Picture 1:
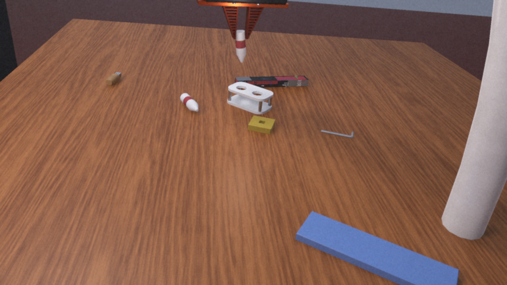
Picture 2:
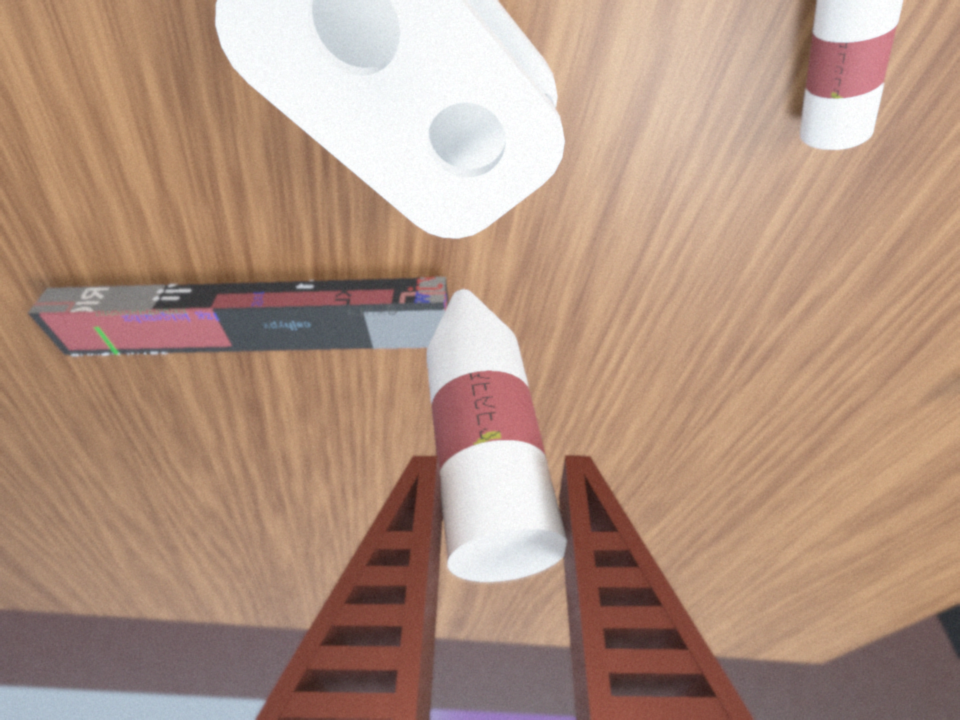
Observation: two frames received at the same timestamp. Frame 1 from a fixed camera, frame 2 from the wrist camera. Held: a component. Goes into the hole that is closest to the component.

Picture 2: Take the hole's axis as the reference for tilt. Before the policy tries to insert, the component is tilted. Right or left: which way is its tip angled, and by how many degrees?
Left, 9 degrees
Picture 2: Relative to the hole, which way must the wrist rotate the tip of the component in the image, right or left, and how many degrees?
Right, 9 degrees
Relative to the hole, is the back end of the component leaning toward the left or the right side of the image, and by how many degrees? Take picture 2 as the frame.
Toward the right side, 9 degrees
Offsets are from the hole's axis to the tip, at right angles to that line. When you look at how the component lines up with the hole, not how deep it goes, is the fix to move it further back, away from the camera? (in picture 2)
No
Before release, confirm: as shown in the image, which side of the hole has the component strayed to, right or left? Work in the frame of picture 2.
Right
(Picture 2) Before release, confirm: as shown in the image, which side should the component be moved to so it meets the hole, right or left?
Left
